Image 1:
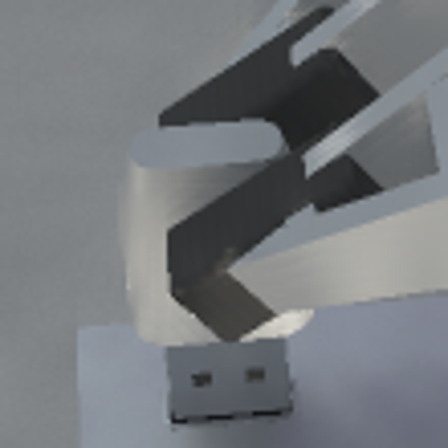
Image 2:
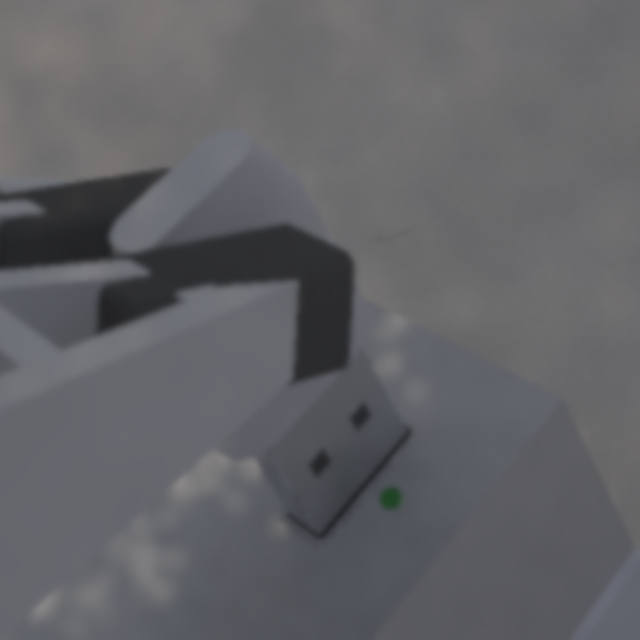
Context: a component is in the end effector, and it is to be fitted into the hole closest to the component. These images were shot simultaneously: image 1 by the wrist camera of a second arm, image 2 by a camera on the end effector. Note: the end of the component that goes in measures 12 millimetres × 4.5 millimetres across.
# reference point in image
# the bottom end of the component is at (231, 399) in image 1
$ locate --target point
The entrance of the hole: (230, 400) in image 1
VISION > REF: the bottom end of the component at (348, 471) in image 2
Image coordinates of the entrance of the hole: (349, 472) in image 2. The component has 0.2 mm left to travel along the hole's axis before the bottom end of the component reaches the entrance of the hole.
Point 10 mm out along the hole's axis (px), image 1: (224, 332)
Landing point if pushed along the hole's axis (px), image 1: (231, 400)
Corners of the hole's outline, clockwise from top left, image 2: (376, 407), (415, 430), (321, 542), (283, 514)
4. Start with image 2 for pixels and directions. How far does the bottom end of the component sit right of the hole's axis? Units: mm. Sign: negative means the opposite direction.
-0.1
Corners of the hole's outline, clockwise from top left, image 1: (167, 387), (289, 377), (293, 413), (170, 424)
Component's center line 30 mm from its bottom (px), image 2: (204, 226)
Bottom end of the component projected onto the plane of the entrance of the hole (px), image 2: (349, 473)
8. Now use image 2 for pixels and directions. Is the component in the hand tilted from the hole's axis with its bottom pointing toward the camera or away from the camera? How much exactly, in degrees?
0°
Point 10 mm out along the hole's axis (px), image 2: (304, 396)
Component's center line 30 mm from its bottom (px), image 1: (209, 178)
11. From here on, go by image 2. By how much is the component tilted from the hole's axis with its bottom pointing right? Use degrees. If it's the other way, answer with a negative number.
0
